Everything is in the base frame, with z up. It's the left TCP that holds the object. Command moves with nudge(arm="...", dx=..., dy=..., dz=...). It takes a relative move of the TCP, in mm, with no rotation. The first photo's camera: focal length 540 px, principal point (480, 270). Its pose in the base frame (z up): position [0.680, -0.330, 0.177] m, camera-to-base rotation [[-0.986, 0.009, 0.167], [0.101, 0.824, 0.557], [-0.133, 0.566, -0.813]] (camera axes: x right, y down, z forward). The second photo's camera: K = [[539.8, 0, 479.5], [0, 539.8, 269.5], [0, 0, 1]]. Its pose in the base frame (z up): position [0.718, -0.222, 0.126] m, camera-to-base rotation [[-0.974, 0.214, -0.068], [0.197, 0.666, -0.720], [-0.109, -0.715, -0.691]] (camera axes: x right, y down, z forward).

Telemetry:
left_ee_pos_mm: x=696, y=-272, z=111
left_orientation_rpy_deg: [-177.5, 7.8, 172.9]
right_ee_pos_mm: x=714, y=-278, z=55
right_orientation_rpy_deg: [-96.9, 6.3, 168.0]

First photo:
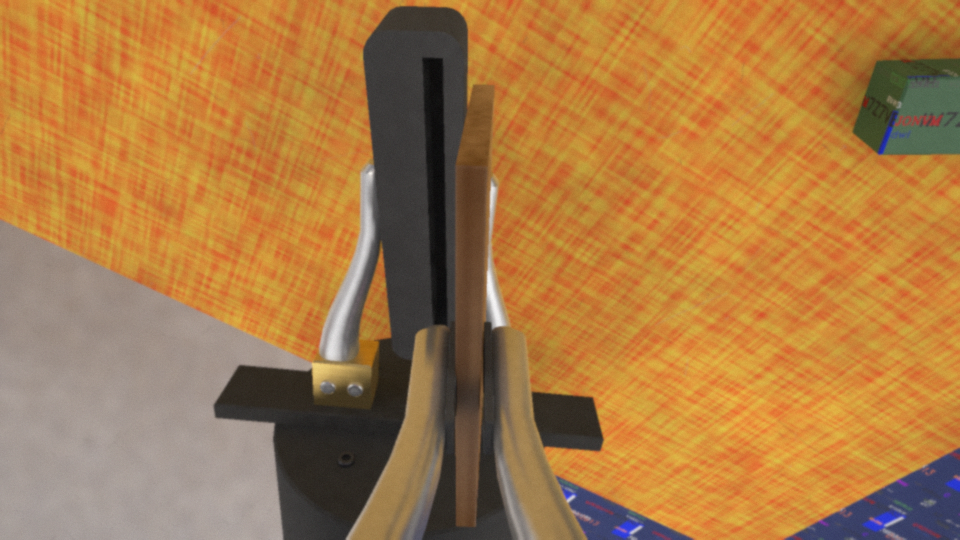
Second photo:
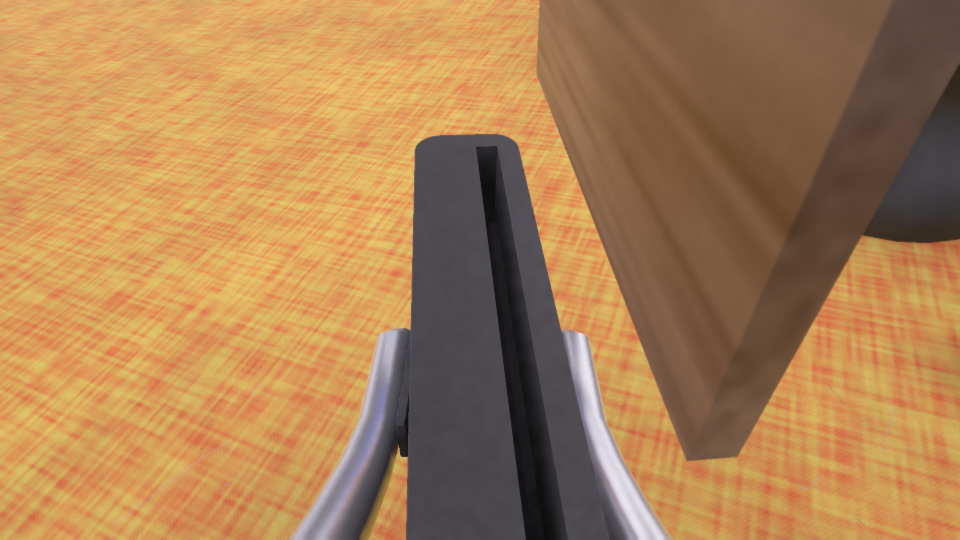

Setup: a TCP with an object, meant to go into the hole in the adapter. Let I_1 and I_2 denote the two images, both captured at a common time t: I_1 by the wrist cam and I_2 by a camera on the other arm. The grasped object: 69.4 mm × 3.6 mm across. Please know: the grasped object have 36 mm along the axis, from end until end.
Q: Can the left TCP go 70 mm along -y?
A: nudge(arm="left", dx=0, dy=-70, dz=0)
